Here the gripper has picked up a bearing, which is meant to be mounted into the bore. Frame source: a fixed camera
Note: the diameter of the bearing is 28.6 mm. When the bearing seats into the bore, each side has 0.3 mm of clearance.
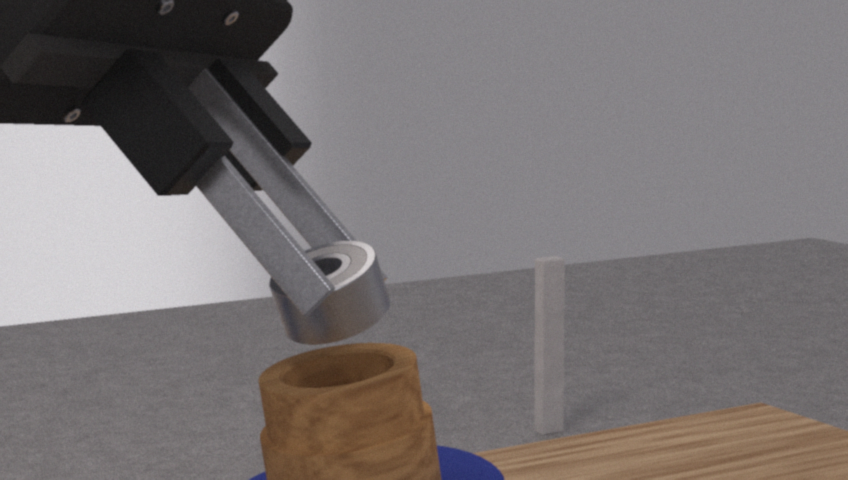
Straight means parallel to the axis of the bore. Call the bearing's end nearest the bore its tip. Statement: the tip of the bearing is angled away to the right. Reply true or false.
true
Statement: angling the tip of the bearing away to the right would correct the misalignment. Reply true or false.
false
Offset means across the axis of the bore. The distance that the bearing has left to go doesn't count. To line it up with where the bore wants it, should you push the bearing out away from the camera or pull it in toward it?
Pull in
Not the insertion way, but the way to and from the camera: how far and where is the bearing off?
4.4 mm too far from the camera
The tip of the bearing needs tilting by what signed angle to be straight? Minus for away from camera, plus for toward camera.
+12°
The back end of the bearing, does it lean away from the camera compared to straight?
No
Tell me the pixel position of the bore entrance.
(337, 367)
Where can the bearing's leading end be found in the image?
(337, 314)
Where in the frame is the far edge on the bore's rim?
(335, 352)
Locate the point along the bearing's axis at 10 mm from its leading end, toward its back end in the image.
(326, 281)
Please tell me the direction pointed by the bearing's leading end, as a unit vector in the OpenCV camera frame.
[0.25, 0.87, 0.42]
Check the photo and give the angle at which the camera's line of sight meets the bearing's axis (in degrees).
63°
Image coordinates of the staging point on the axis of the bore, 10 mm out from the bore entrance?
(332, 331)
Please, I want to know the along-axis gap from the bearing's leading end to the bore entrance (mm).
12.9 mm
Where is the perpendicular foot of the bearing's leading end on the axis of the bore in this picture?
(330, 320)
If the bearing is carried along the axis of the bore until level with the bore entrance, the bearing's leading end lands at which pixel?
(344, 361)
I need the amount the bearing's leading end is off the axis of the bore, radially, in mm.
4.8 mm
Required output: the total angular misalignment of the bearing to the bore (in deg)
15°
